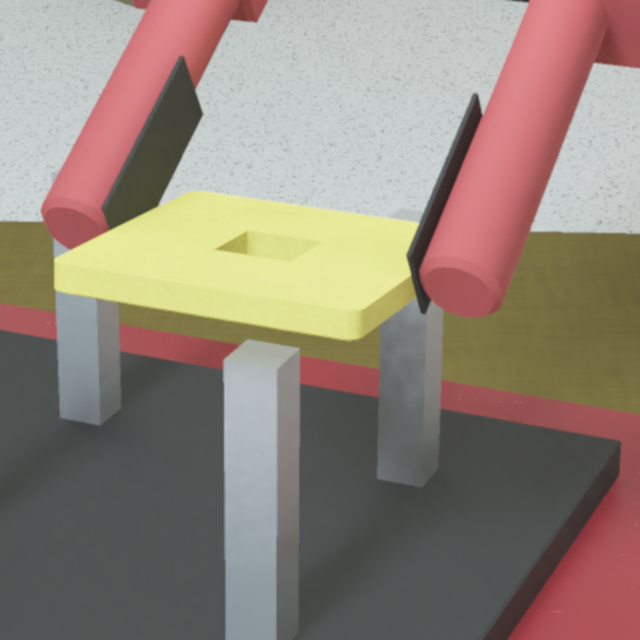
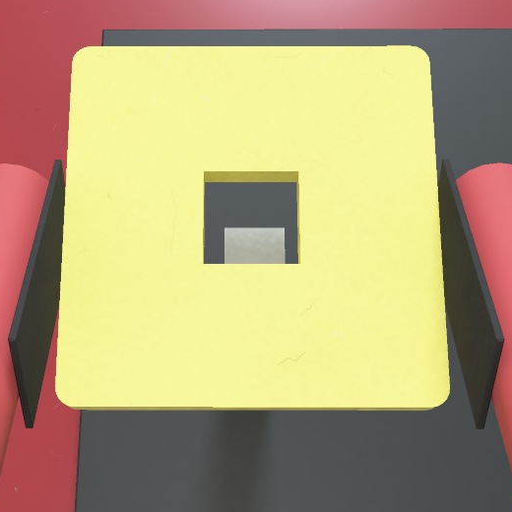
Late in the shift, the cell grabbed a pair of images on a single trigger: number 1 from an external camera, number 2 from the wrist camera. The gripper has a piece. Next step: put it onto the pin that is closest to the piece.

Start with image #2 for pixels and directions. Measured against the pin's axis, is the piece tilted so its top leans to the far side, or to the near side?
near side

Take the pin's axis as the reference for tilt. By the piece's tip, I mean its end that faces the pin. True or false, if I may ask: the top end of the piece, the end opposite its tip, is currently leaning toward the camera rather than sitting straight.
True

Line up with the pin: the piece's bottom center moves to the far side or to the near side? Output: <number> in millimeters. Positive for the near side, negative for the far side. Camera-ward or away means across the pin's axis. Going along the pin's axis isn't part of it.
-0.4

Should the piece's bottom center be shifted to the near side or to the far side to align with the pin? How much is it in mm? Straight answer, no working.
0.4 mm to the far side
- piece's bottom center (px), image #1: [267, 274]
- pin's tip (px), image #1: [262, 354]
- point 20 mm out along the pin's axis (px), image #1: [262, 219]
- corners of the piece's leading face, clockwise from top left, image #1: [48, 291], [192, 216], [471, 258], [357, 343]
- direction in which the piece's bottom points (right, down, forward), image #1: [-0.04, 0.95, 0.30]
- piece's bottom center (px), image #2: [250, 226]
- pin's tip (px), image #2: [254, 256]
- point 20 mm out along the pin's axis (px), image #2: [257, 198]
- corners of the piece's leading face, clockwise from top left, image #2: [78, 60], [422, 60], [443, 410], [60, 410]
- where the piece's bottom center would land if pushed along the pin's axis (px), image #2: [249, 258]
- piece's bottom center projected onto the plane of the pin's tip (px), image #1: [267, 353]

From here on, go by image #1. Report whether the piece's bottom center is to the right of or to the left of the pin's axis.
right

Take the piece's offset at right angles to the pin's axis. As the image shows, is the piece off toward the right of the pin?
Yes
